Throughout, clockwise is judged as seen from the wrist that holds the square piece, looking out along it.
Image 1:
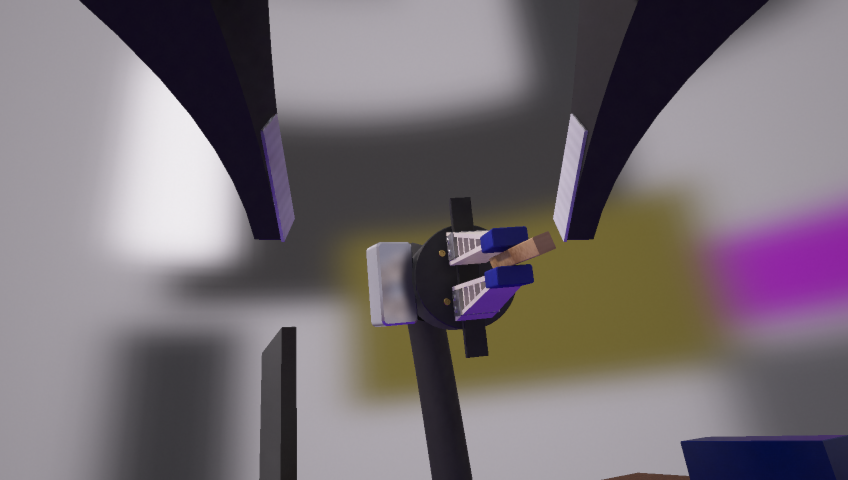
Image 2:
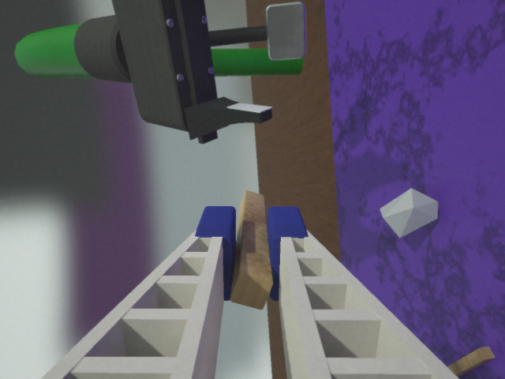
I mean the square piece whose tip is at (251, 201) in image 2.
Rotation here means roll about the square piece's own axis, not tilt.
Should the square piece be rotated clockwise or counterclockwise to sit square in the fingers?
Counterclockwise
